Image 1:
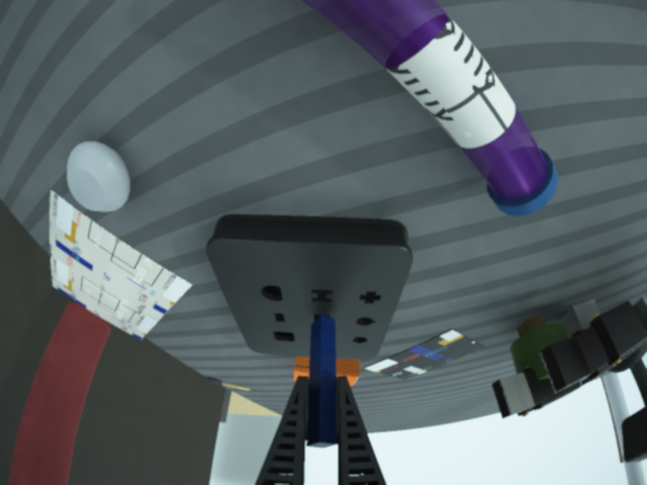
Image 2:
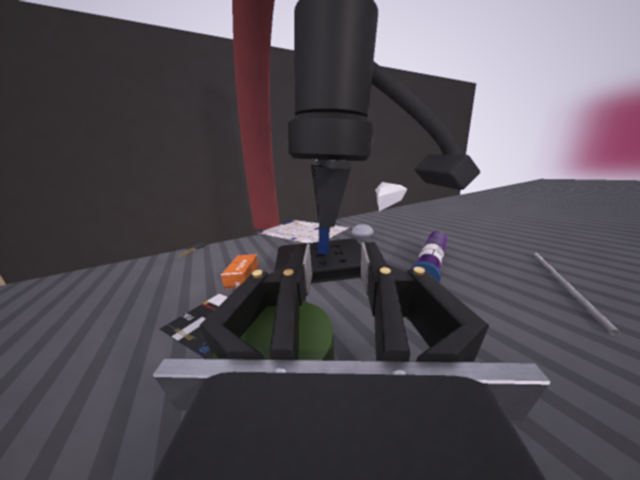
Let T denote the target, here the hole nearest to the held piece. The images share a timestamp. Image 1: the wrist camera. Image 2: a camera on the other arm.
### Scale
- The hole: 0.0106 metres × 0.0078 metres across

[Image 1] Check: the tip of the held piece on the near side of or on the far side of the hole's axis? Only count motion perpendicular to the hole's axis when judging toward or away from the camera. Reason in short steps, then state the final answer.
Image 1: tip at (322, 321), hole at (321, 320)
Image 2: tip at (323, 252), hole at (320, 255)
Let g be the gap along the axis, d the offset away from image 1's camera, and s the offset to the right in image 1
s ≈ 0.6 mm
In image 1 it looks 0.8 mm out along the axis: 0.87 g + 0.5 d = 0.8
In image 2 it looks 3.5 mm across the axis (right is positive): -1.0 d + 0.07 s = 3.5
Solving: g = 2.9 mm, d = -3.5 mm
So: near side

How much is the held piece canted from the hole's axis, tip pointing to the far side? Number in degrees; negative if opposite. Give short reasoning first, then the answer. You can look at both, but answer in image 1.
If it were straight, the held piece would be seen about 60° from end-on
It's seen about 55° from end-on
Its tail end leans 60 - 55 = 5° to the near side, so its tip points to the far side
So: 5

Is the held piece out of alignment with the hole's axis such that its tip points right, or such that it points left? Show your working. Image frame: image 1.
Tip at (322, 321)
50 mm back along its center line: (321, 421)
If it were straight, that would be at (316, 423)
The difference has a component of 5.0 px right
At about 2.51 px/mm, that's 5.0 / 2.51 = 2.0 mm
Its tail end leans asin(2.0 / 50) = 2° that way, so its tip points left
So: left

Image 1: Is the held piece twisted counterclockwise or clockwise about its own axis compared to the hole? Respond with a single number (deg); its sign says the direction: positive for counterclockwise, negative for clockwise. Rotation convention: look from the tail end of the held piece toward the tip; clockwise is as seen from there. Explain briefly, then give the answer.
Across its tip, its midline runs from (316, 319) to (329, 324)
Matched to the hole, that would run from (315, 321) to (330, 321)
So it's rolled about 30° clockwise
So: -30

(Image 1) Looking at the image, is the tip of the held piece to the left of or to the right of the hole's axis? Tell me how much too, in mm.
right, 0.6 mm

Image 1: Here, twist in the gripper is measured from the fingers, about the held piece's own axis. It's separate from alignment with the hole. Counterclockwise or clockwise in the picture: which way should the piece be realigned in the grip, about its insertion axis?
counterclockwise

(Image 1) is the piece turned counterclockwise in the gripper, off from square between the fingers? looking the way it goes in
no
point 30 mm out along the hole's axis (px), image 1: (318, 376)
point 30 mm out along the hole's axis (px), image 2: (318, 230)
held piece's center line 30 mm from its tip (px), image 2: (324, 227)
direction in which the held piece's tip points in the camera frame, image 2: [-0.03, 0.93, 0.36]
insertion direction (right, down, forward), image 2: [0.06, 0.94, 0.33]
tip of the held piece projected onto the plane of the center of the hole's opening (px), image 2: (323, 255)
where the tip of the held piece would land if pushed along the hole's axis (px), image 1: (323, 316)

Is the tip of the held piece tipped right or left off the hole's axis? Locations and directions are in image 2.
left
